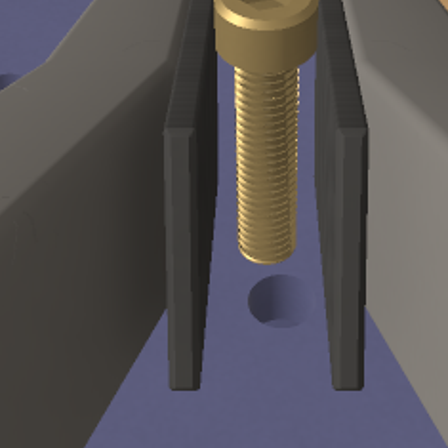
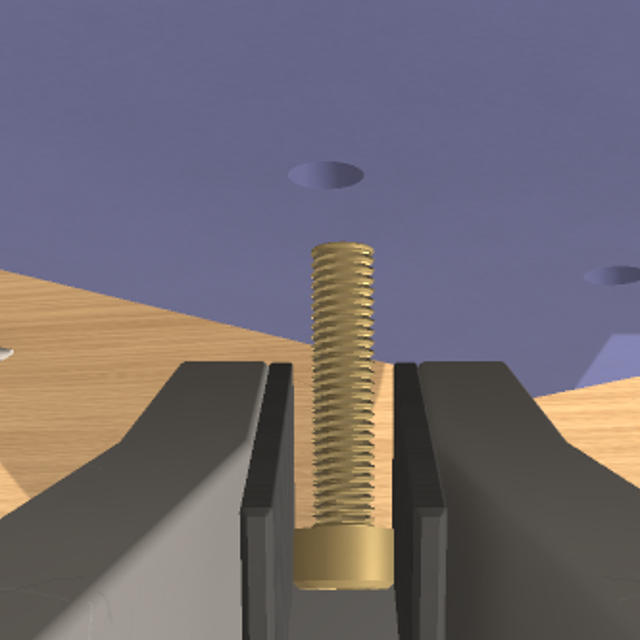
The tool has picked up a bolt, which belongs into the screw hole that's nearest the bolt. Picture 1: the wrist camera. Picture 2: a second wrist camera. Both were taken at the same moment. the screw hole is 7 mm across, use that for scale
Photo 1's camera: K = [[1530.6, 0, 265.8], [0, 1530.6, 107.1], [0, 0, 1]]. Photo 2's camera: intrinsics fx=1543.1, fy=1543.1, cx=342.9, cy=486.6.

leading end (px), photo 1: (266, 245)
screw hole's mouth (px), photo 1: (281, 300)
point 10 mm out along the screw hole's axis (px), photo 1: (282, 236)
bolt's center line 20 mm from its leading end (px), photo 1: (266, 92)
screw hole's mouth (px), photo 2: (326, 175)
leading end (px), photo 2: (342, 249)
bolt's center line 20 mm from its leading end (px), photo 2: (343, 464)
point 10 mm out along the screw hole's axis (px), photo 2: (325, 280)
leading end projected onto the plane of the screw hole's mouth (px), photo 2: (342, 183)
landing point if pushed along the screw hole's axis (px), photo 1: (266, 285)
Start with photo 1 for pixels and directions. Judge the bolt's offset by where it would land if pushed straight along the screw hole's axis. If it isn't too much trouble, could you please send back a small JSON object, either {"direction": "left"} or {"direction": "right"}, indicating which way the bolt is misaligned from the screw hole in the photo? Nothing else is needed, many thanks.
{"direction": "left"}
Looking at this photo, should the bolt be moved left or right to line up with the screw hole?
It should be moved right.
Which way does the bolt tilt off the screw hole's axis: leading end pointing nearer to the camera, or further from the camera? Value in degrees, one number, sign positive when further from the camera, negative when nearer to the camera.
-4
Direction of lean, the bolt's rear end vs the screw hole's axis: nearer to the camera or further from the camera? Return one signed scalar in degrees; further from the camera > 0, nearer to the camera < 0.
4
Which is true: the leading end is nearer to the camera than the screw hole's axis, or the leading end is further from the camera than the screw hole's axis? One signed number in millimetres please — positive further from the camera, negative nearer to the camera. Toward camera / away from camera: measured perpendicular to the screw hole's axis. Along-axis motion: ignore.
2
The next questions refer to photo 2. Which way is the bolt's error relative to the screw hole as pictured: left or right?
Right
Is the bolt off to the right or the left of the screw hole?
It's off to the right.
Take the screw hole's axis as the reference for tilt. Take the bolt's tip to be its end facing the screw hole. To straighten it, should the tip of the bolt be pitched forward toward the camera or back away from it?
The tip should be pitched back away from the camera.
